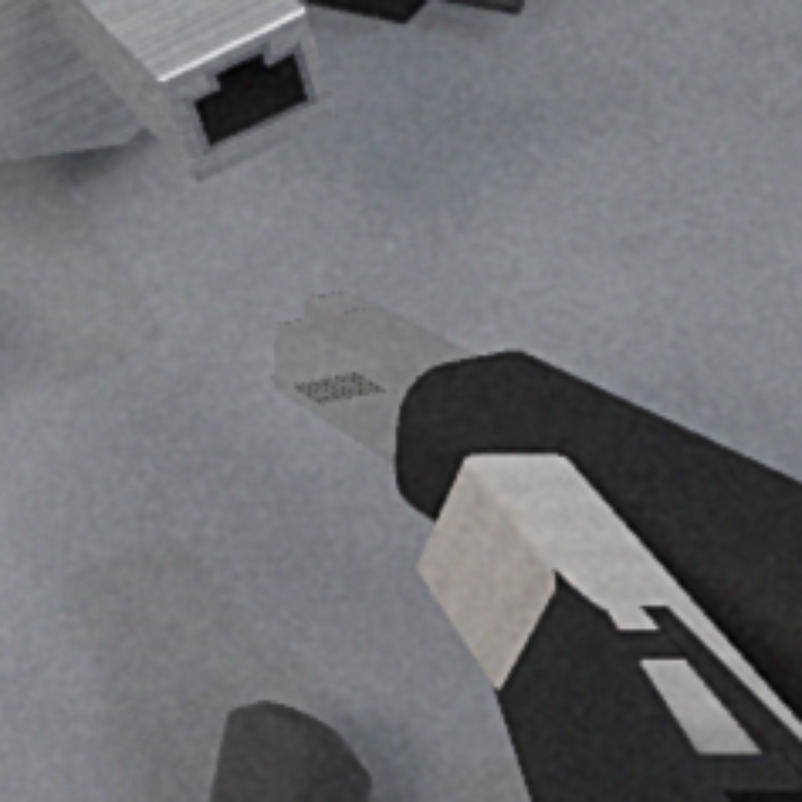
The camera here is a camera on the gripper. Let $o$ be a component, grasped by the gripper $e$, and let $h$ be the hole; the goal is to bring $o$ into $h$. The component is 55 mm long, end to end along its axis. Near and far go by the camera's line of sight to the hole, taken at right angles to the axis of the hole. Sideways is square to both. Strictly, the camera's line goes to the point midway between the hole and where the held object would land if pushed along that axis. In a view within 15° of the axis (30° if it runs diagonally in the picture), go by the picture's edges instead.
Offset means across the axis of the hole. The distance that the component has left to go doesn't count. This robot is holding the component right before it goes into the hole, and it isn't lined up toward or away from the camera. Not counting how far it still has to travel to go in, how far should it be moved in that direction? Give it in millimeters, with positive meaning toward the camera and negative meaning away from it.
+3.9 mm

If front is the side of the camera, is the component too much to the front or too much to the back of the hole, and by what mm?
Too much to the back, 3.9 mm.

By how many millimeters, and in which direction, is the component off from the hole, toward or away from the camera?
3.9 mm away from the camera

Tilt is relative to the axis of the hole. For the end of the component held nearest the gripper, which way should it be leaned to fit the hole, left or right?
left

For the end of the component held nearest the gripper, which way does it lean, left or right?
right

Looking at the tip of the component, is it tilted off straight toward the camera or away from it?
Away

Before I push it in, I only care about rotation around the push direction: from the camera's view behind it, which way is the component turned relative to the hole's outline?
Clockwise

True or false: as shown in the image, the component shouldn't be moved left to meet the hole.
True

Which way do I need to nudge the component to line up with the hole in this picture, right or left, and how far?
Right, 12.5 mm
